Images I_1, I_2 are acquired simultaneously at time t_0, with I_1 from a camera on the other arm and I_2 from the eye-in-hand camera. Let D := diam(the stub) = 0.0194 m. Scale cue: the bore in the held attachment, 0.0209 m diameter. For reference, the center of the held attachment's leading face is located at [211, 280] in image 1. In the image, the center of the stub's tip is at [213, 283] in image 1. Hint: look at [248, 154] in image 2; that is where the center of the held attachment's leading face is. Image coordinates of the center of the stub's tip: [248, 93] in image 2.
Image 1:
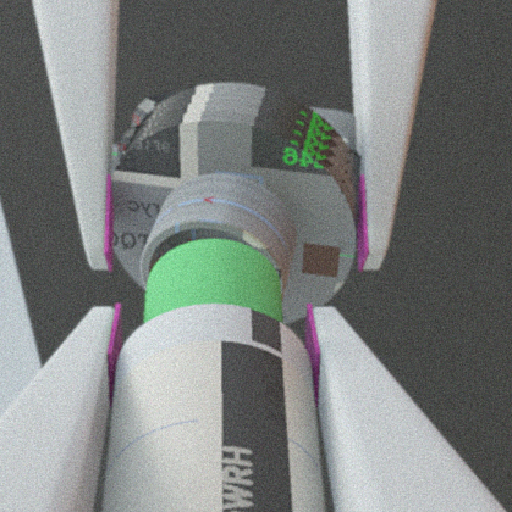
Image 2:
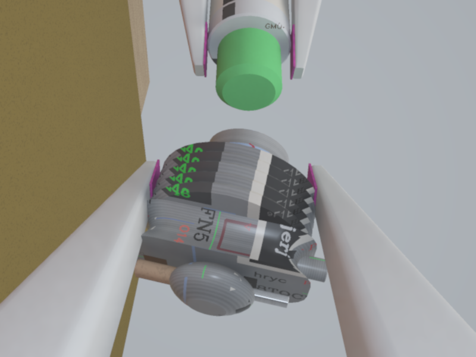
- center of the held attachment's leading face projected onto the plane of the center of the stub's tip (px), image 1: [211, 338]
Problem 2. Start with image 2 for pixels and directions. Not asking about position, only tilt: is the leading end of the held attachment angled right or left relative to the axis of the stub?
right
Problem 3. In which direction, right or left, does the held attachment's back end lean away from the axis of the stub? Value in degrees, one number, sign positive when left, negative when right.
12
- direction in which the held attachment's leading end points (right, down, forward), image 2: [0.23, -0.81, 0.54]
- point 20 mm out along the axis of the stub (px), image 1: [213, 202]
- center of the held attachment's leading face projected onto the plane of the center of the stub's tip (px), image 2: [248, 118]
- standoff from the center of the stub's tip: 13.8 mm
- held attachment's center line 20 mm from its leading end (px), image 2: [232, 213]
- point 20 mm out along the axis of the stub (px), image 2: [248, 148]
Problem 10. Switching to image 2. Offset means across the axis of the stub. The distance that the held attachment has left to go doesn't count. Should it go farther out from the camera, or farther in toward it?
Farther in toward the camera, 11.1 mm.
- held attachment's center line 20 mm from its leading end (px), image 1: [235, 209]
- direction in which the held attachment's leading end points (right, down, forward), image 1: [-0.21, 0.66, -0.72]
